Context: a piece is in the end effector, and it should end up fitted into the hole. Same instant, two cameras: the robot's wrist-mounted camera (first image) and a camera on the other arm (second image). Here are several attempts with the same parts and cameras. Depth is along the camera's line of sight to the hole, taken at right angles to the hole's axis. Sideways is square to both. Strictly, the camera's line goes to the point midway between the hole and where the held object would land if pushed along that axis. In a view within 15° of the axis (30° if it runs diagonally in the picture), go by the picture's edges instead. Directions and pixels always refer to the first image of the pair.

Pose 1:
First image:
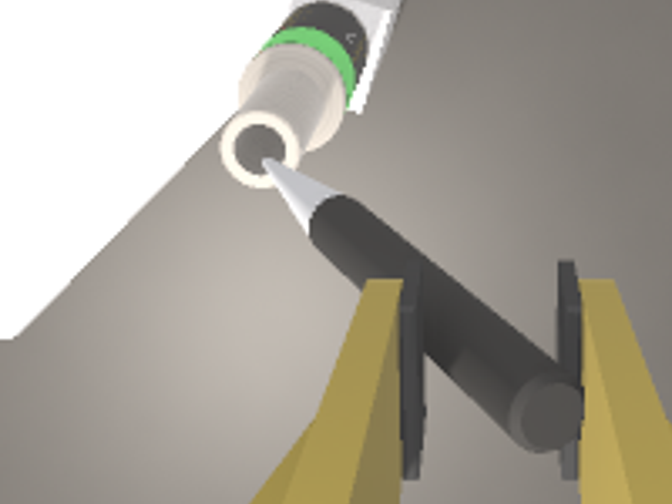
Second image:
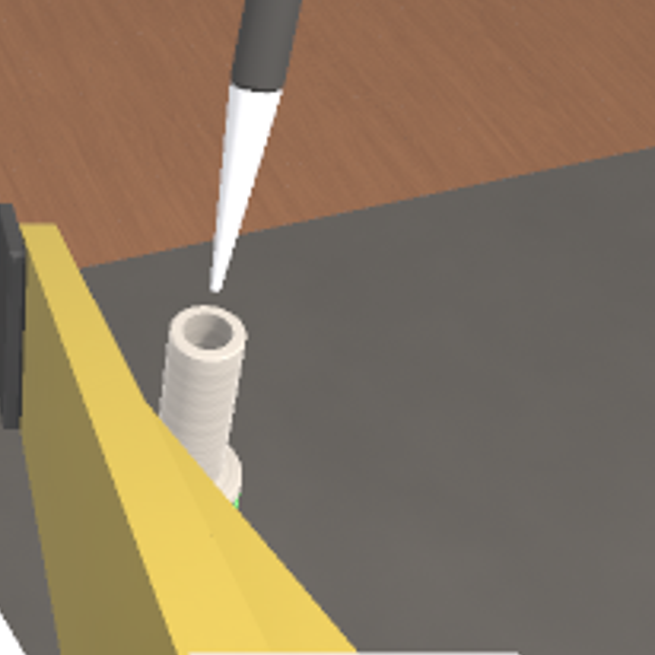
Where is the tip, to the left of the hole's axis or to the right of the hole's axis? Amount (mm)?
2 mm right
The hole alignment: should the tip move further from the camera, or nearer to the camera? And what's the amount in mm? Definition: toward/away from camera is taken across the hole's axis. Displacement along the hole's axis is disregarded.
1 mm further
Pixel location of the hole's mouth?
[259, 150]
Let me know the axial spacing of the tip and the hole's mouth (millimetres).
9

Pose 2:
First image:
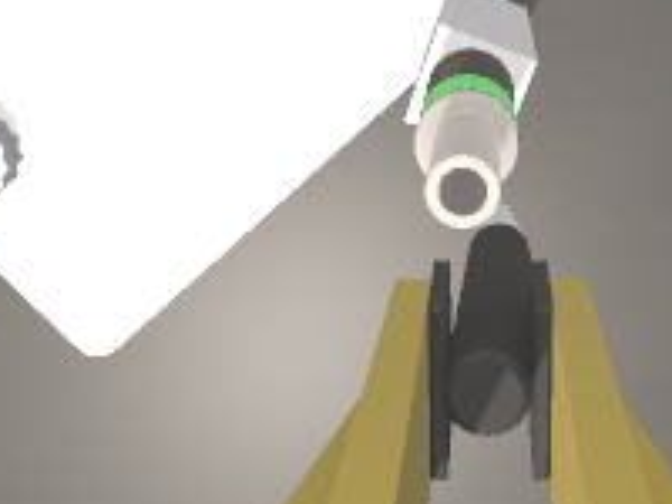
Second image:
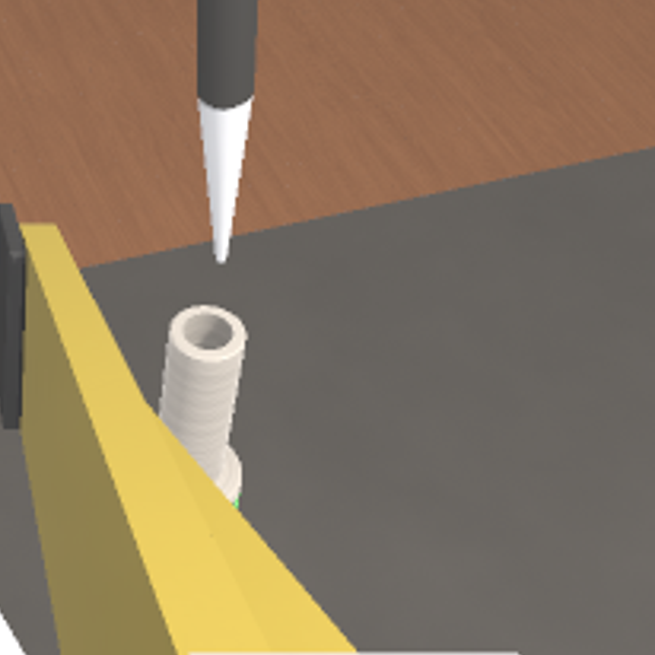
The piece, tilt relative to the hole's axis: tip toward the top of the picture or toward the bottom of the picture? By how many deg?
5° down
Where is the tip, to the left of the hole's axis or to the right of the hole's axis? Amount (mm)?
8 mm right
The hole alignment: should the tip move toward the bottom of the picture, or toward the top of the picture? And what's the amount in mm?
0 mm
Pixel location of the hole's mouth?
[462, 192]
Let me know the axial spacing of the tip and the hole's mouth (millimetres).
12

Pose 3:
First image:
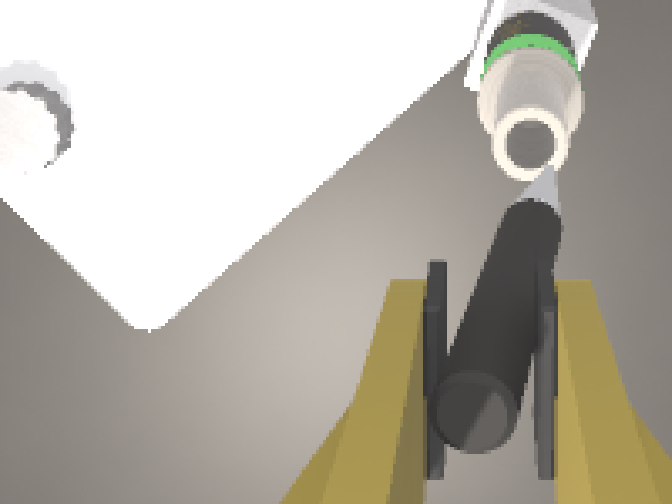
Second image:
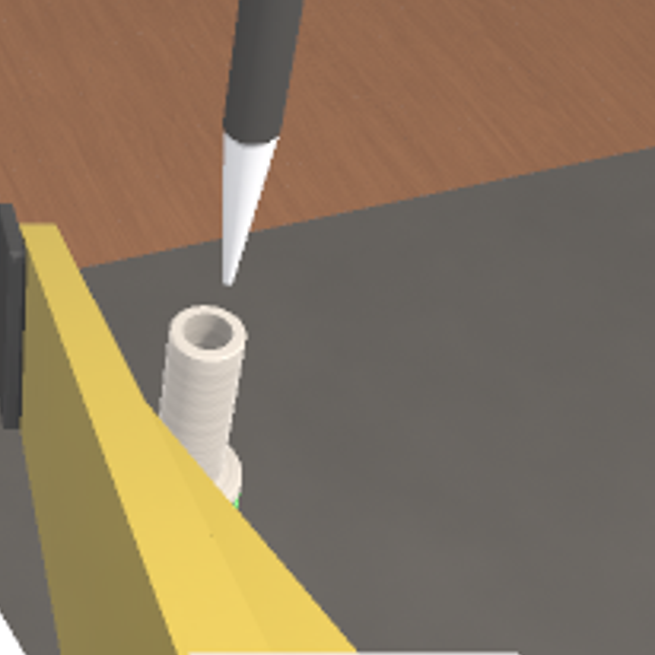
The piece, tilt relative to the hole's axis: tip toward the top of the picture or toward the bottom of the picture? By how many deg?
0°
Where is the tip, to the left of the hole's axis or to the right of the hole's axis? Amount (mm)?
4 mm right
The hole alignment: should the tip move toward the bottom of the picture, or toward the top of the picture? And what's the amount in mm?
2 mm up
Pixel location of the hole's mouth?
[530, 144]
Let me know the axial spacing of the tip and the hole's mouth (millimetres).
11
